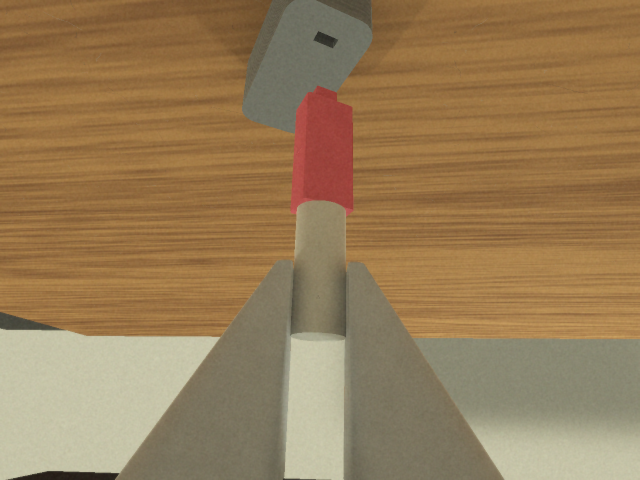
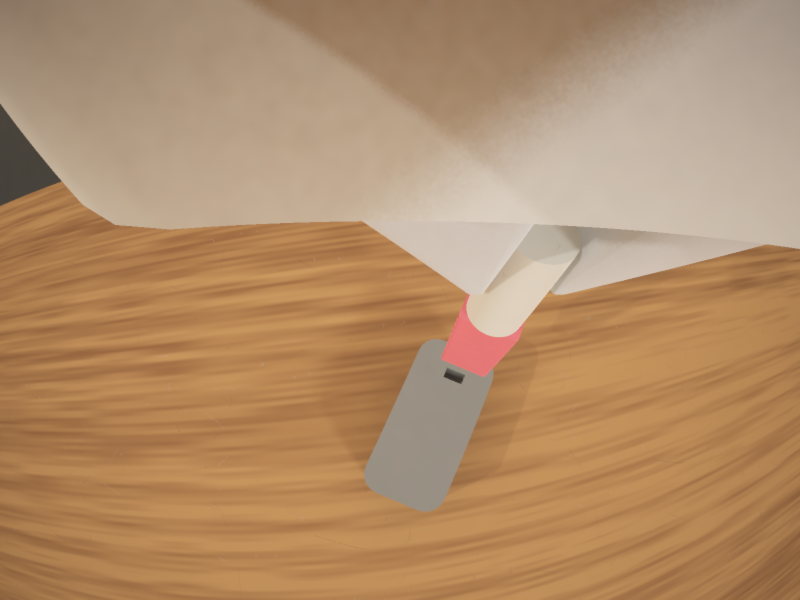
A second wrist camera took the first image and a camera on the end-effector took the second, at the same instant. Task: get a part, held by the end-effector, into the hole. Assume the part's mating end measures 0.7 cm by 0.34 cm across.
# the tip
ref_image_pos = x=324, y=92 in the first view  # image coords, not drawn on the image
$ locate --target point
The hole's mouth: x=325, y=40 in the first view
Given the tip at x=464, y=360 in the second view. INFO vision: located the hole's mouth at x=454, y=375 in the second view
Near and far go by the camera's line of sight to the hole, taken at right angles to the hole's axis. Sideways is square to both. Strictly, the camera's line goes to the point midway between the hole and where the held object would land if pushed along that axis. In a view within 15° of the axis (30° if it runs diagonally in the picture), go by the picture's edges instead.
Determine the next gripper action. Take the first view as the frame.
It's lined up and straight, so guide it straight in.
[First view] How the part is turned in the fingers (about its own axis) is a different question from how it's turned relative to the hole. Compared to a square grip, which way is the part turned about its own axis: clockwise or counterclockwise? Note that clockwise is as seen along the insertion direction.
Clockwise
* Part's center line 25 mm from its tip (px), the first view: x=323, y=157
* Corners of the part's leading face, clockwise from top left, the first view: x=317, y=85, x=336, y=92, x=332, y=98, x=312, y=92
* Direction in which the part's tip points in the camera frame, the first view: [0.03, -0.92, 0.39]
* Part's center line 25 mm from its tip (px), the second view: x=479, y=335
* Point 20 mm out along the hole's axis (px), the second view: x=462, y=362
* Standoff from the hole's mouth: 22.9 mm
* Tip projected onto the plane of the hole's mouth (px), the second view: x=454, y=375
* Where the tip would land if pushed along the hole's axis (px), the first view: x=326, y=39
